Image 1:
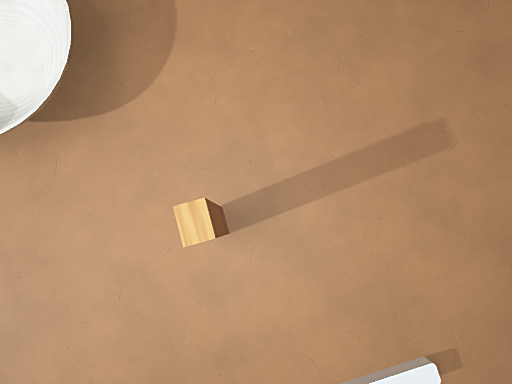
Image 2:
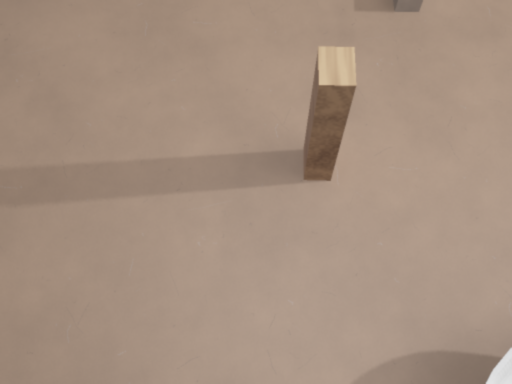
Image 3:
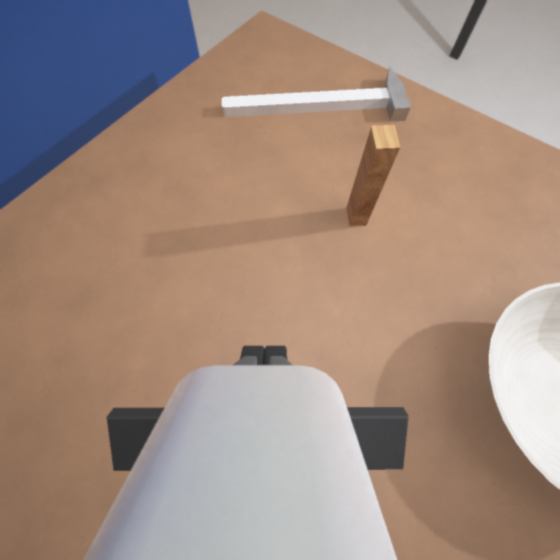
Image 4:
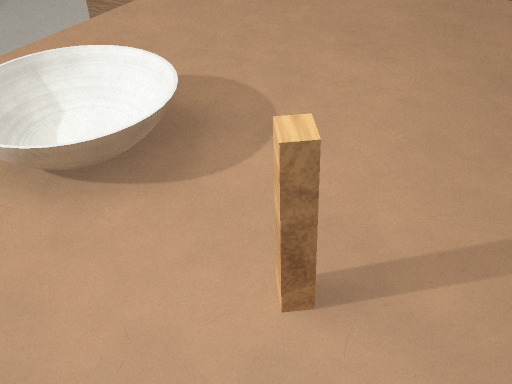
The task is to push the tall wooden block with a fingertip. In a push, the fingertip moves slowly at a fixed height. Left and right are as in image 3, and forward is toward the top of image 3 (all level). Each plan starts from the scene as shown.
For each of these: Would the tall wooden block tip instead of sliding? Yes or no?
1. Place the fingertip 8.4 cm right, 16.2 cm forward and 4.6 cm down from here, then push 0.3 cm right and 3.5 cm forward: Yes
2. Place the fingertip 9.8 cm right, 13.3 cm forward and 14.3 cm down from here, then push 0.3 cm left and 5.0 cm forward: No
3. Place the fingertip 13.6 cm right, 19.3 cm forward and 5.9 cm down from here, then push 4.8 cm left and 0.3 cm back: Yes
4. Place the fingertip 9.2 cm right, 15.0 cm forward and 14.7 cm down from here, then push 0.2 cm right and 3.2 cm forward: No
